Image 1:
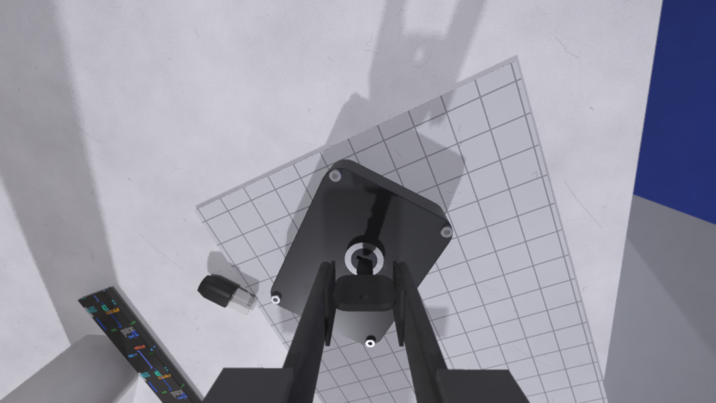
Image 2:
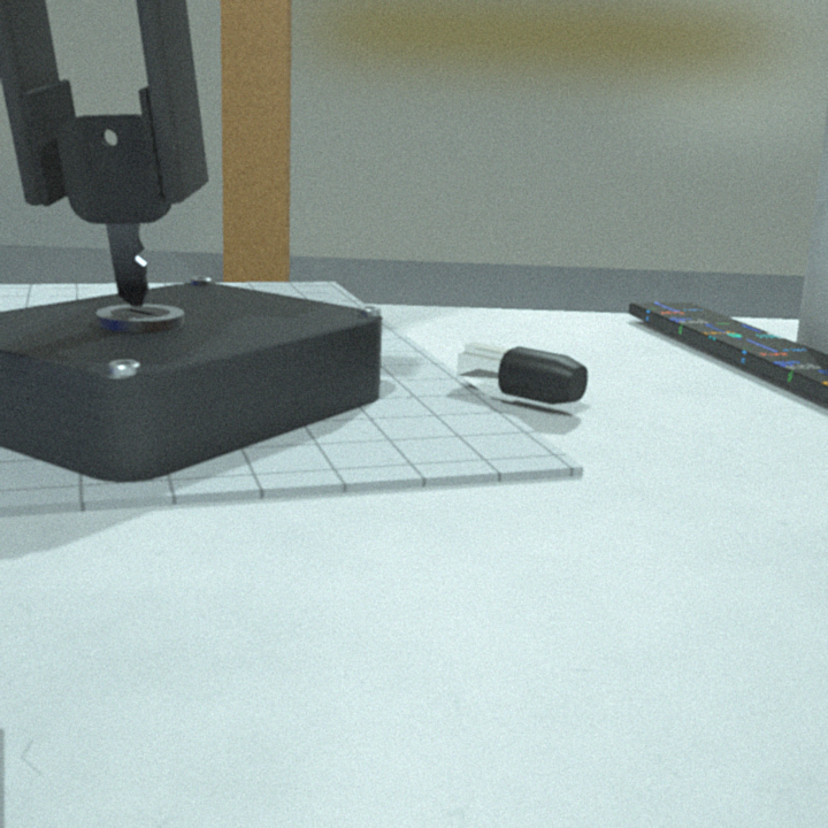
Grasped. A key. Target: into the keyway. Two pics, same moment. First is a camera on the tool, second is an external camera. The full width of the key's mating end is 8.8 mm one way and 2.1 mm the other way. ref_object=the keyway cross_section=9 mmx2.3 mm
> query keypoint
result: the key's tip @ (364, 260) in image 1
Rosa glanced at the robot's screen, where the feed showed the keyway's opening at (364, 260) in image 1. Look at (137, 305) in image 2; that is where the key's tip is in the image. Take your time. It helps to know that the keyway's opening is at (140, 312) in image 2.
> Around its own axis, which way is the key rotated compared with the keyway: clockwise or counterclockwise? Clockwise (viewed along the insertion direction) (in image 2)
counterclockwise
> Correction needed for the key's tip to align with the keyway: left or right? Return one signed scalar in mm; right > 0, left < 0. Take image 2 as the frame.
0.6
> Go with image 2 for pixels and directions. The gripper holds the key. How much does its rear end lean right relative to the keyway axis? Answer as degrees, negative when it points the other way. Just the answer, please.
-7
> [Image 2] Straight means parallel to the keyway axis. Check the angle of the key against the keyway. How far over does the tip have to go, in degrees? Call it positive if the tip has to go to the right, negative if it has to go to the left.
-7°
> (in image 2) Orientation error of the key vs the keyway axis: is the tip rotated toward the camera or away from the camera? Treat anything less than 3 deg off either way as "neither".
away
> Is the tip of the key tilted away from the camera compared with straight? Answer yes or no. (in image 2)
yes
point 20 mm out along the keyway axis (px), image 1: (361, 281)
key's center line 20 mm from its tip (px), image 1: (364, 276)
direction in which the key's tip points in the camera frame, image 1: [0.02, -0.19, 0.98]
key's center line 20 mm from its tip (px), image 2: (125, 226)
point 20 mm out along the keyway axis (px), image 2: (137, 232)
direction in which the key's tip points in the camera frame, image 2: [0.04, 0.91, 0.42]
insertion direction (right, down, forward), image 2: [-0.04, 0.96, 0.29]
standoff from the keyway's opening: 2.0 mm
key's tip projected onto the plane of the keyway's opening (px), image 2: (138, 313)
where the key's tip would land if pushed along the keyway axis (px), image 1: (364, 258)
